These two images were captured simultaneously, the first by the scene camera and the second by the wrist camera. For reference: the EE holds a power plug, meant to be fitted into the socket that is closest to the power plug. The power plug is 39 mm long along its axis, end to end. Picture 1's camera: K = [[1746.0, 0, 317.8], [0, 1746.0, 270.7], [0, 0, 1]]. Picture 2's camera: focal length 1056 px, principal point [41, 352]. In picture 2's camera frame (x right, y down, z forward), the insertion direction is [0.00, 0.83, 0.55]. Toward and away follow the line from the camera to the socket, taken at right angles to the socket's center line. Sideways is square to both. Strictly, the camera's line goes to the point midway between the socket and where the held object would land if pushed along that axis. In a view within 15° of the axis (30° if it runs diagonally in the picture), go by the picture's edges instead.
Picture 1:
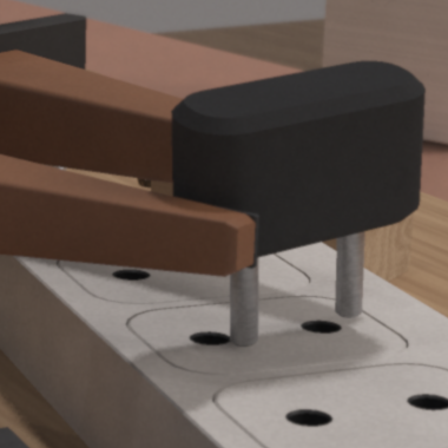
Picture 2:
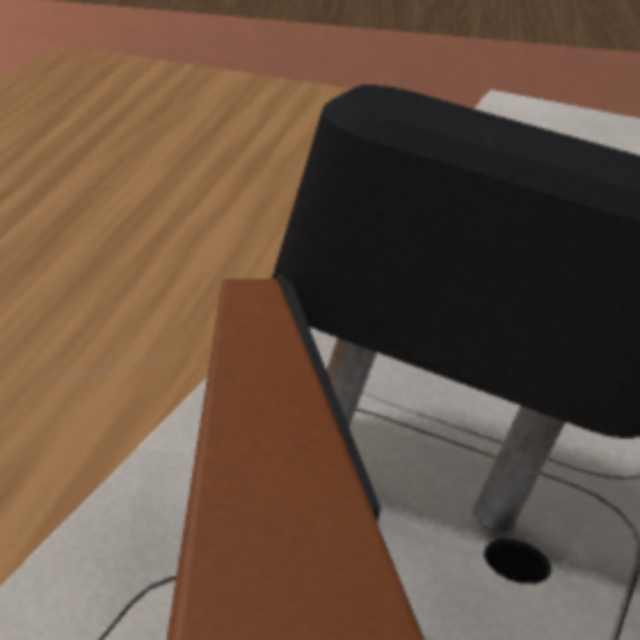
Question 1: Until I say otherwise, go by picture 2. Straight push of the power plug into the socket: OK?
No. Swing the power plug's top 6.9 deg left and 6.0 deg towards the camera, pivoting on its bottom. Twist it 6.4 deg clockwise, as seen from its top. Move the power plug 3 mm right and 4 mm towards the camera. Then push it straight in.
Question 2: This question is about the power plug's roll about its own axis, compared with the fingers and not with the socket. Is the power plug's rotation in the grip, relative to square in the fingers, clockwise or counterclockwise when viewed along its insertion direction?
Clockwise
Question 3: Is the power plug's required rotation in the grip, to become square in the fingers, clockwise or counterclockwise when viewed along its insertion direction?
Counterclockwise
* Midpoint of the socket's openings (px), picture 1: [266, 332]
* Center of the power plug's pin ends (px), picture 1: [297, 327]
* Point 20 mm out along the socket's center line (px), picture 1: [272, 208]
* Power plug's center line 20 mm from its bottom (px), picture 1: [299, 208]
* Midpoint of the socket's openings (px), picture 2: [424, 524]
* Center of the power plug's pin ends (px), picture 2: [402, 484]
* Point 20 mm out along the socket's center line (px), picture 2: [466, 369]
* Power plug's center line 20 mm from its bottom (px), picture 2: [468, 327]
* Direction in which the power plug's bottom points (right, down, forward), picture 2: [-0.15, 0.85, 0.51]
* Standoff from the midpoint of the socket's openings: 1 mm
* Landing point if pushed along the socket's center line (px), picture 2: [400, 495]
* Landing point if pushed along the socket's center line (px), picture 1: [296, 336]
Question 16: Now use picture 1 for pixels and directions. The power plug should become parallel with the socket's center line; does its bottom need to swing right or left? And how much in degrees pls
2.0 deg left
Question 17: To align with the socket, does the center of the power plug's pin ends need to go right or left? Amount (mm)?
5 mm left
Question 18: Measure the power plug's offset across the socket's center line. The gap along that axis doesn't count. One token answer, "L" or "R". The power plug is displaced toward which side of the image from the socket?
R
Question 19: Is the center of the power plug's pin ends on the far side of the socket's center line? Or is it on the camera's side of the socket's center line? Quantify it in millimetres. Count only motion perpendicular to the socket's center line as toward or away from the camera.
1 mm to the camera's side
